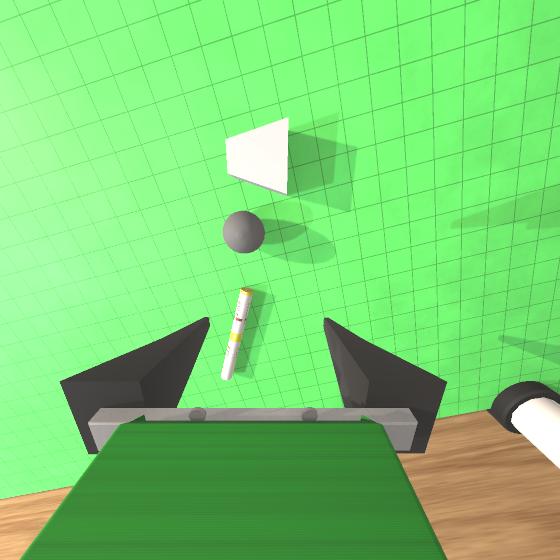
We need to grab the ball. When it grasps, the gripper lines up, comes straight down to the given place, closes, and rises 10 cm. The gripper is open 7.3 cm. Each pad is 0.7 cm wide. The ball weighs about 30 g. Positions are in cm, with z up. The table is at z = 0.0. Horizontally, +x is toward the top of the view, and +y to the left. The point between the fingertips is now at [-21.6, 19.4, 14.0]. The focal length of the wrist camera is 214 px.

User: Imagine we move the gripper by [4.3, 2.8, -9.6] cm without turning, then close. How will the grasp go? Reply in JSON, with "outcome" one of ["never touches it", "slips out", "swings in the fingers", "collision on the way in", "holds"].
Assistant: {"outcome": "slips out"}
